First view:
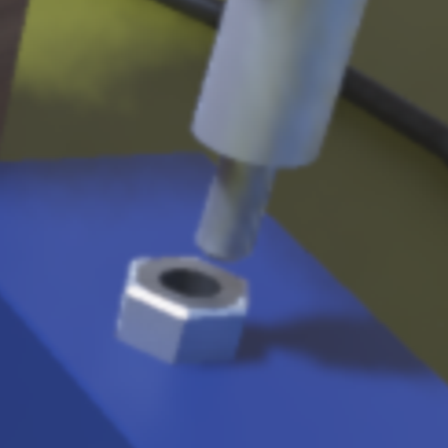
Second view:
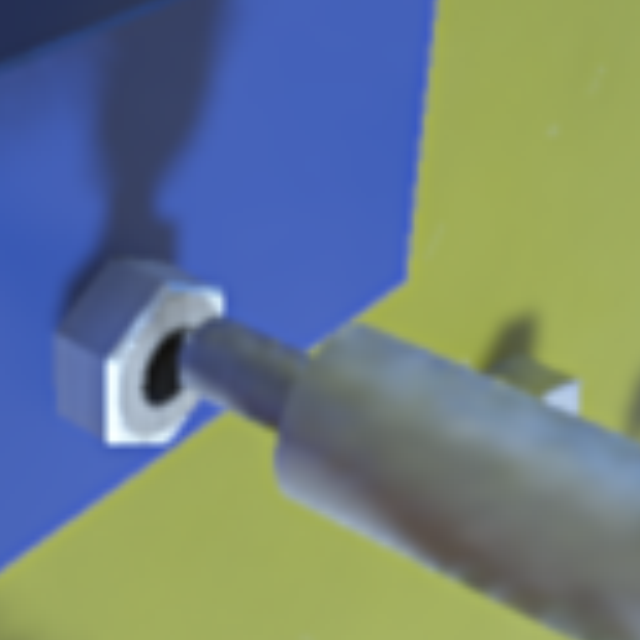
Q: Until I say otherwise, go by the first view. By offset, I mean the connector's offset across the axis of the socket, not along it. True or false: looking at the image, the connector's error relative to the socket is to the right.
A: True
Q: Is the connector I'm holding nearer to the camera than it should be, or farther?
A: It's farther than it should be.
